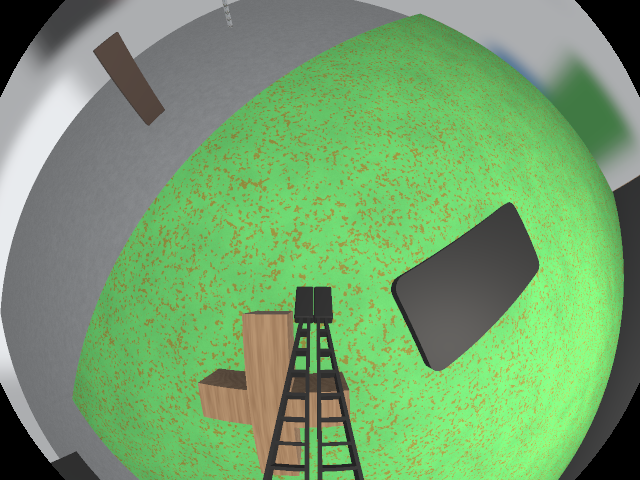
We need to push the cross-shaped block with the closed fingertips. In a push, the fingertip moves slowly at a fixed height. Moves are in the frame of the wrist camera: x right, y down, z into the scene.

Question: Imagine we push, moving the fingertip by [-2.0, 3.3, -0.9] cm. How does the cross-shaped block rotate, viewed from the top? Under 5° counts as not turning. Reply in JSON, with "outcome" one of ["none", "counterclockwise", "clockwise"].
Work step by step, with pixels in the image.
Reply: The push goes from [313, 290] to [279, 345].
In the image, it goes mostly down.
The center of mass is at [275, 398].
The push's line passes left of the center of mass.
Pushing down, left of the center of mass, turns it counterclockwise.
Answer: {"outcome": "counterclockwise"}

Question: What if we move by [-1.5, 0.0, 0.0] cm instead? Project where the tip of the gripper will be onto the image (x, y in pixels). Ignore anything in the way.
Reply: [289, 289]

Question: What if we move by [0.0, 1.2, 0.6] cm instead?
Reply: [314, 305]
